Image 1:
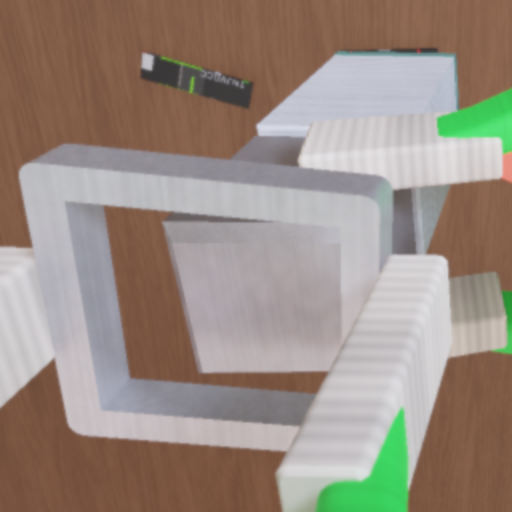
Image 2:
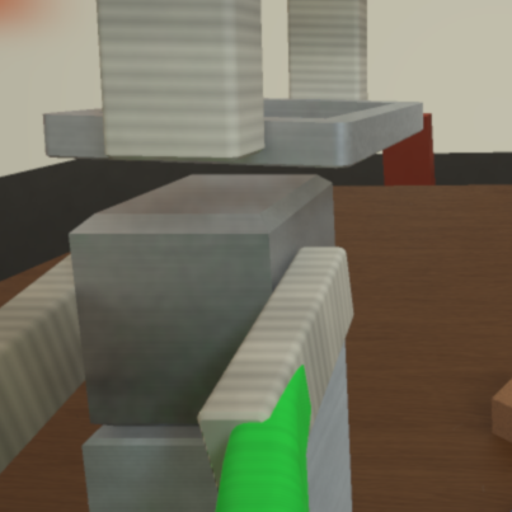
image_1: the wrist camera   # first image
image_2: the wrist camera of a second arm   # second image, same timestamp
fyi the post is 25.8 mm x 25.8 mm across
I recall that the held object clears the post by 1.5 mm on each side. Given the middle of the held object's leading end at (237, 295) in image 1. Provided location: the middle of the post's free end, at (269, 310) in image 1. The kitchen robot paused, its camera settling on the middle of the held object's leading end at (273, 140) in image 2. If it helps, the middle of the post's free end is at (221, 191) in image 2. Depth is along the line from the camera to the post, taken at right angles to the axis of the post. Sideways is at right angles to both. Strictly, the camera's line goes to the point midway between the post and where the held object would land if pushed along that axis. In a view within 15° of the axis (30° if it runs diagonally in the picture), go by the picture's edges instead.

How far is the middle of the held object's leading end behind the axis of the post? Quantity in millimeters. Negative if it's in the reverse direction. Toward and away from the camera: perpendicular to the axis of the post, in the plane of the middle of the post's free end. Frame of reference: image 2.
-5

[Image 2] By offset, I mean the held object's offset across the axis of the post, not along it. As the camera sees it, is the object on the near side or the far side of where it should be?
the near side

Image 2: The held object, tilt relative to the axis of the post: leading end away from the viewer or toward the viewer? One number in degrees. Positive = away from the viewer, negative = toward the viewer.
-1

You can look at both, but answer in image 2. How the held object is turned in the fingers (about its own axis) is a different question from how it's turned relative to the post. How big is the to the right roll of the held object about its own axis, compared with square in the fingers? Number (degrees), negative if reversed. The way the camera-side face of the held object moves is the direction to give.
-5

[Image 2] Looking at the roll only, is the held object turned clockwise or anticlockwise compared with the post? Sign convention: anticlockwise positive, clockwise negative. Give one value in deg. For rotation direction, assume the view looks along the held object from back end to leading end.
-5

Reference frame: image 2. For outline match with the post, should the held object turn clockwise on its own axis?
No

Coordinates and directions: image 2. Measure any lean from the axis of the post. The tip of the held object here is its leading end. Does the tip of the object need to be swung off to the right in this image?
Yes.

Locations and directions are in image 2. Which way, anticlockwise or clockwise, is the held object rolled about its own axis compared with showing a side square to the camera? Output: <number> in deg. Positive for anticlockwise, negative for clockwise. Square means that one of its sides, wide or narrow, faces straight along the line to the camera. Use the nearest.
-29
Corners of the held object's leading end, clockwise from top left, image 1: (54, 140), (393, 175), (389, 424), (100, 401)
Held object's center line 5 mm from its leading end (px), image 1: (214, 323)
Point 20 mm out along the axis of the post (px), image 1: (188, 434)
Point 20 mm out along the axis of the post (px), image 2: (211, 60)
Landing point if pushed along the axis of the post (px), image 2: (276, 193)
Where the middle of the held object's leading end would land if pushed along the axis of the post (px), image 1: (266, 255)
